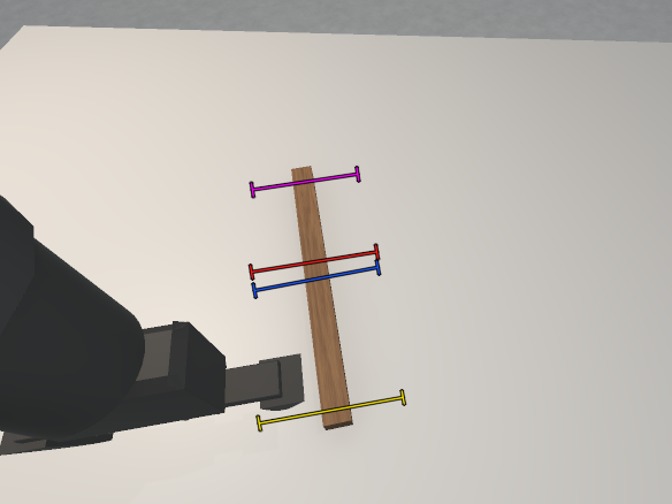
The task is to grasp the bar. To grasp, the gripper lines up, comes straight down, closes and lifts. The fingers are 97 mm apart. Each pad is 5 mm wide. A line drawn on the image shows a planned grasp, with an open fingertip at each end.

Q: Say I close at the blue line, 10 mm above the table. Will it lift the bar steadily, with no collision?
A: Yes
